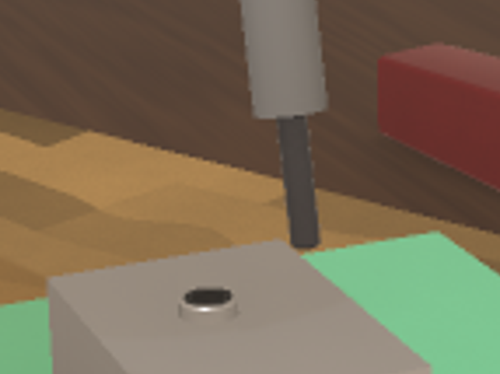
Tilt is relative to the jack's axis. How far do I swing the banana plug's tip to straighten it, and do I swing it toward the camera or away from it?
10°, away from the camera
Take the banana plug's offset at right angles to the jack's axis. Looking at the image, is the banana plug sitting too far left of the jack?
No
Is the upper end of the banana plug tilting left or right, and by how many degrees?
Left, 5 degrees
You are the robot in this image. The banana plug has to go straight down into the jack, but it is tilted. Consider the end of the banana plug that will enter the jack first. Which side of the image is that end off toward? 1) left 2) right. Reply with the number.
2
